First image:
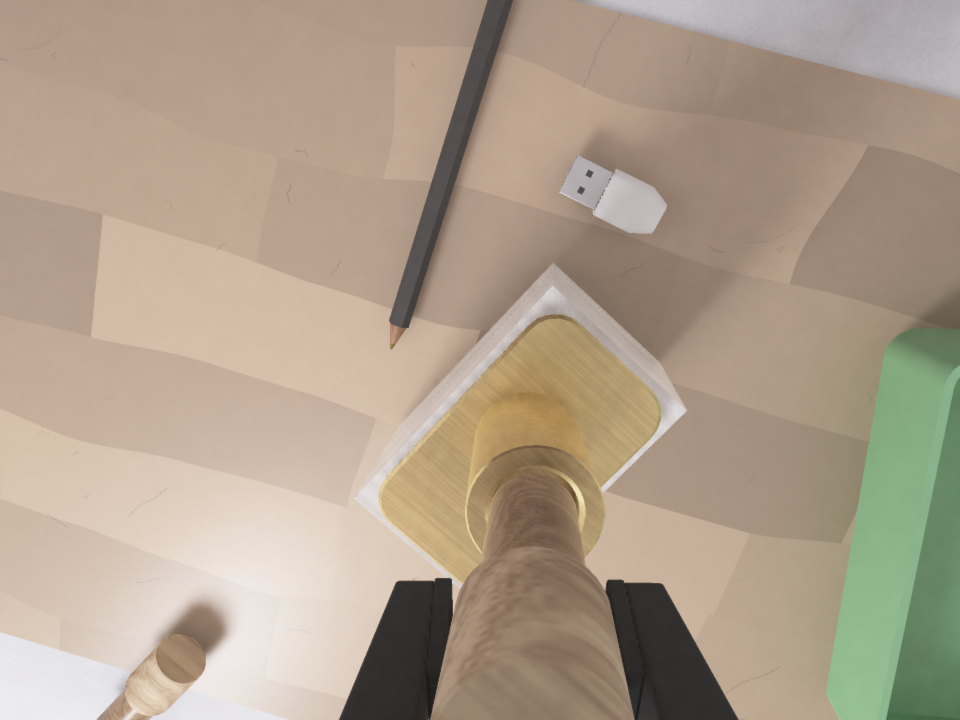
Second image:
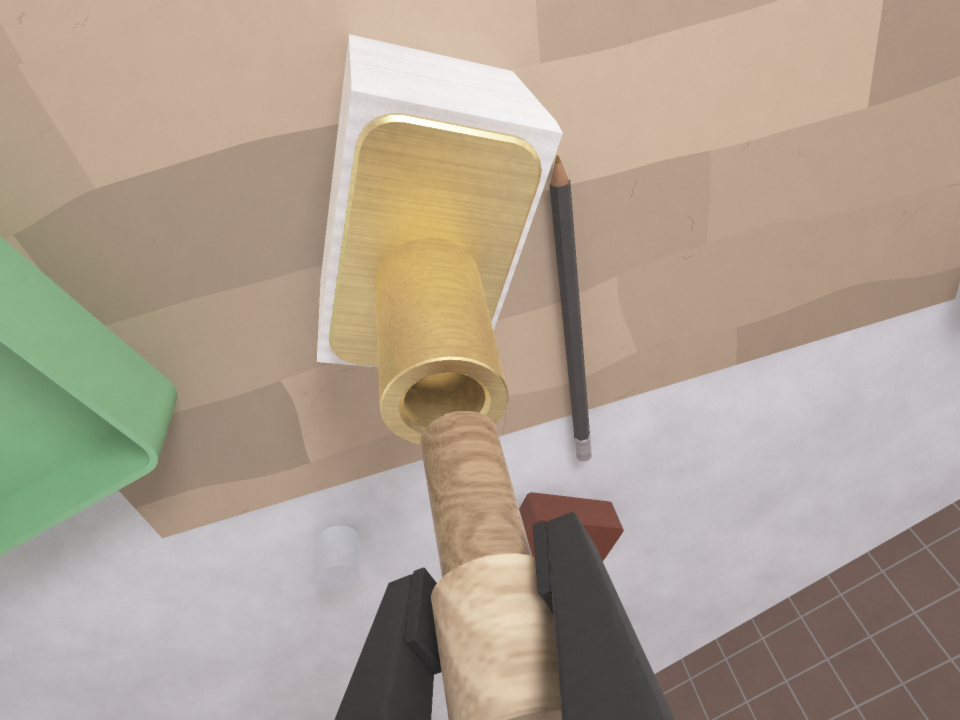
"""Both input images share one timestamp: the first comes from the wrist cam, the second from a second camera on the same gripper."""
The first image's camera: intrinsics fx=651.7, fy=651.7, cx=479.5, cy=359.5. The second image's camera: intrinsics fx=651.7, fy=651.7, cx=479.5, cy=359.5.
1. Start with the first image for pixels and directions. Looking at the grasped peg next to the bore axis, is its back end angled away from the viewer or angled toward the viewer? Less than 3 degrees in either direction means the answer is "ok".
ok

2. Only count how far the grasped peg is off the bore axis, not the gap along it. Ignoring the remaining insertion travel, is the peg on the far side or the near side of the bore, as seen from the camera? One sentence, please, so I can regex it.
It is on the near side.

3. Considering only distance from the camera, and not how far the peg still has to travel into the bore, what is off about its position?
It is too close to the camera
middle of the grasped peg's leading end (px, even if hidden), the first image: (532, 511)
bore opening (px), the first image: (534, 513)
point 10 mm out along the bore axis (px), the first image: (537, 536)
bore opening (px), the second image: (445, 405)
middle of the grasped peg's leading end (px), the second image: (457, 430)
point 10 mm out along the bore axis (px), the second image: (450, 442)
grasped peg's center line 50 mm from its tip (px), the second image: (511, 677)
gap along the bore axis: 5 mm
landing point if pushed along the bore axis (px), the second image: (454, 411)
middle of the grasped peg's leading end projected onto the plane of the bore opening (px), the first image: (531, 499)

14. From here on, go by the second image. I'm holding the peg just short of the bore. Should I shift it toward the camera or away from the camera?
I should shift it toward the camera.

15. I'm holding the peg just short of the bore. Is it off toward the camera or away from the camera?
It's off away from the camera.
